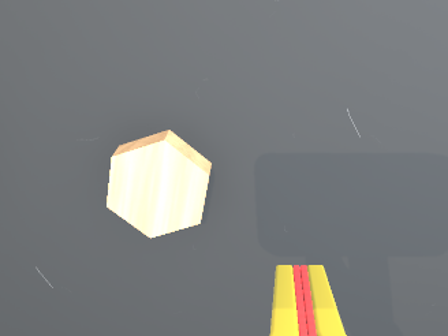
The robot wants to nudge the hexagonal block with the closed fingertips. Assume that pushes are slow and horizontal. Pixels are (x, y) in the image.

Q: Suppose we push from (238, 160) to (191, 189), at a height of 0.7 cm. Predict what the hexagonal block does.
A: It slides, and turns clockwise by about 15° (seen from above).
